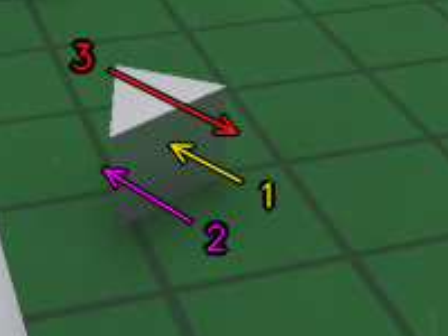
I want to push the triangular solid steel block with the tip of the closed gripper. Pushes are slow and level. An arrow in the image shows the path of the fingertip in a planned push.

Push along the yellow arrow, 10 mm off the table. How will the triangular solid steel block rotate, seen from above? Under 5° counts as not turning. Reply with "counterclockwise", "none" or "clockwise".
counterclockwise
